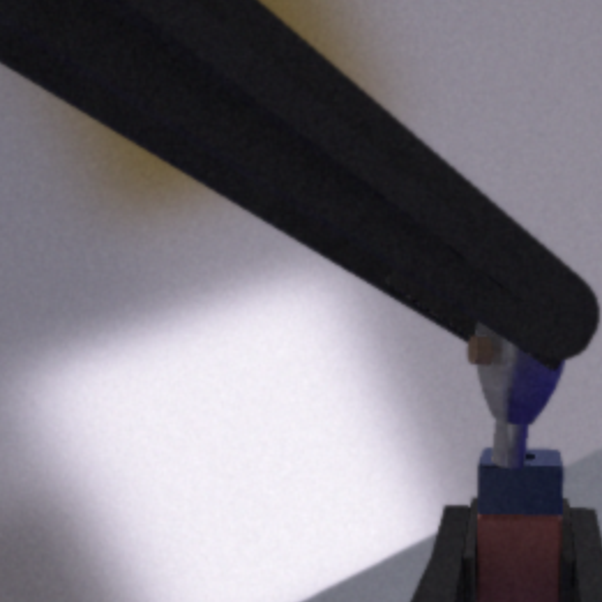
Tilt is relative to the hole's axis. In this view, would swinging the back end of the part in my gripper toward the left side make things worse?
No
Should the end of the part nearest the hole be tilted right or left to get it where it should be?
right
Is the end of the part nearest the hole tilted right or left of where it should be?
left
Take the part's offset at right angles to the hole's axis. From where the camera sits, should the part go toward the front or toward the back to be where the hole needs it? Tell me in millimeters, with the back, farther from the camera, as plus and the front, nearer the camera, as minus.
+8.5 mm
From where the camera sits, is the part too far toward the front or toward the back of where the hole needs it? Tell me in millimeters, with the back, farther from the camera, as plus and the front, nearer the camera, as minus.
-8.5 mm
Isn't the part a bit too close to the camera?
Yes
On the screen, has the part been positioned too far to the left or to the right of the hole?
It has been positioned too far to the left.
